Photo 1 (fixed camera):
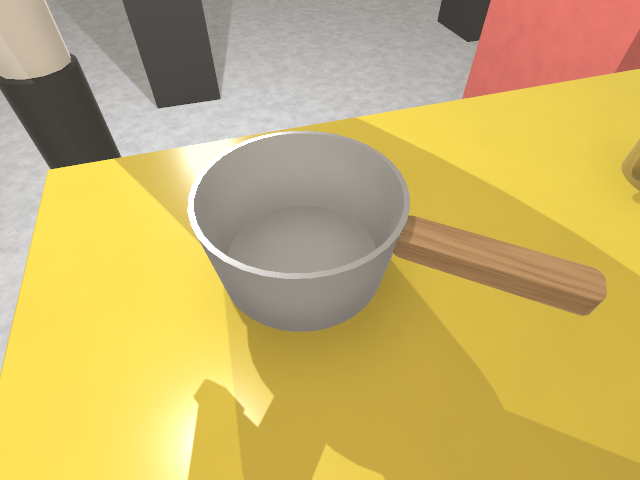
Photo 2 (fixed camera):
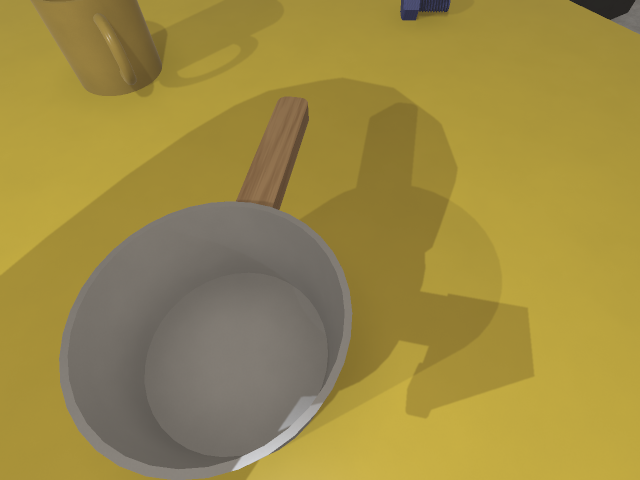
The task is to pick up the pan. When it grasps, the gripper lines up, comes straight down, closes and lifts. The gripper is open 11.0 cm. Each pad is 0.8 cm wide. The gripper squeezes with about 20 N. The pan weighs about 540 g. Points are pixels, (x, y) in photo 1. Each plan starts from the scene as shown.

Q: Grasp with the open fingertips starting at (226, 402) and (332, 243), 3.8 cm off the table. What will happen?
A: It swings in the fingers, since they grip too far from its center of mass.

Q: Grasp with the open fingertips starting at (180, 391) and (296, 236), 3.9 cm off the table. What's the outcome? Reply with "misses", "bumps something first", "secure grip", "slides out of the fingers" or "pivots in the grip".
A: secure grip

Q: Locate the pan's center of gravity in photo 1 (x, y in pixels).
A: (309, 238)
